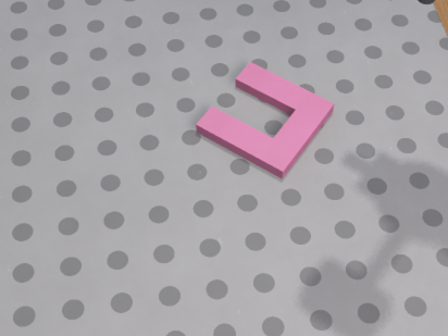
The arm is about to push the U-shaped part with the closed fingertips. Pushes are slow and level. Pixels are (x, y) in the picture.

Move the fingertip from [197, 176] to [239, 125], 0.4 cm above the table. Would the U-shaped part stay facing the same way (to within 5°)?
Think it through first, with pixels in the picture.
In the picture, it goes mostly up.
The center of mass is at [270, 120].
The push's line passes left of the center of mass.
Pushing up, left of the center of mass, turns it clockwise.
Answer: No
